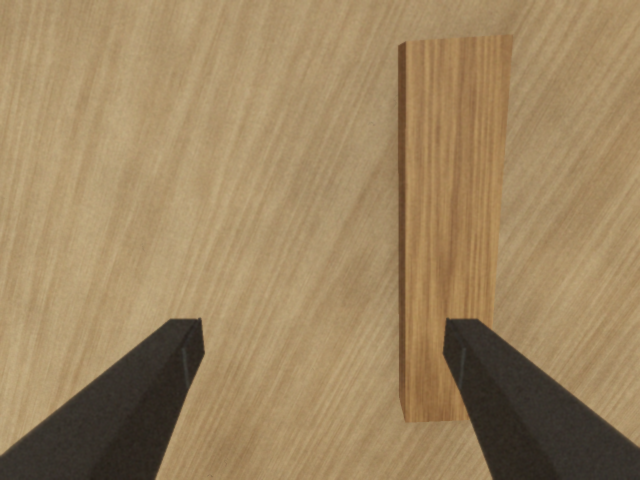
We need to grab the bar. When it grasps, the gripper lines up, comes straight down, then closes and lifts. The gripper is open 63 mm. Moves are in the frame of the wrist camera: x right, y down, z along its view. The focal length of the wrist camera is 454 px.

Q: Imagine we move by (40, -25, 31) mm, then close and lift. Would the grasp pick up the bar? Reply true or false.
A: true

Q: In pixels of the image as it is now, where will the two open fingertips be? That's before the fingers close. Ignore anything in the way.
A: (347, 239) and (538, 239)

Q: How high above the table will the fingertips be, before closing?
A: 5 mm
